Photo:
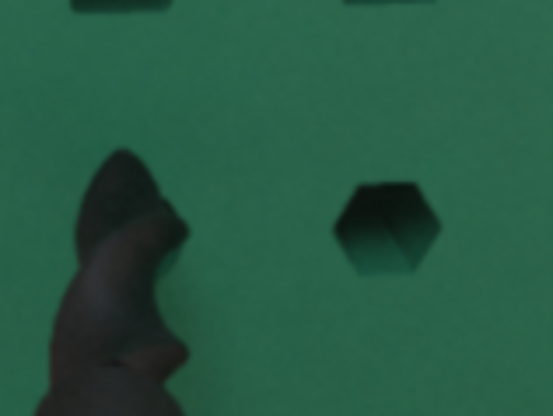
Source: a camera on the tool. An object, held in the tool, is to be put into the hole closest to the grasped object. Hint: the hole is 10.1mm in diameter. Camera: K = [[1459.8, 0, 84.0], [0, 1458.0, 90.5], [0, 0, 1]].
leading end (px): x=136, y=196
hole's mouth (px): x=128, y=237
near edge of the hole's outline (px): x=124, y=185
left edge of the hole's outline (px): x=73, y=242
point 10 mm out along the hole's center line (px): x=131, y=277
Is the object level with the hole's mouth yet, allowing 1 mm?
no
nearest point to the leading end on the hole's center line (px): x=130, y=258
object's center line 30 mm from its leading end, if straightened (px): x=150, y=336
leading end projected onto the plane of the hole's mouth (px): x=135, y=177
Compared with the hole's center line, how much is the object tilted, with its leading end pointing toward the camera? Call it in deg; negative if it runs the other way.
0
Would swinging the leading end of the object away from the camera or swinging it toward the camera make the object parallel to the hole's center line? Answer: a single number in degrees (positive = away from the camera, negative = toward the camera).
0
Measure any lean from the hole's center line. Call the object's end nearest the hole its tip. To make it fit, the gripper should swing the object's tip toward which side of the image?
Left
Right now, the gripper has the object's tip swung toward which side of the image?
Right
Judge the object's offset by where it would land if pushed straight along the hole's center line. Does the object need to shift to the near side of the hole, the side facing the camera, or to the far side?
far
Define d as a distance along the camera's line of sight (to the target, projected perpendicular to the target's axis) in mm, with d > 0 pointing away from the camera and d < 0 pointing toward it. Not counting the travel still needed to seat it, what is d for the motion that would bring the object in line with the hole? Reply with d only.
5.7
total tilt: 4 degrees
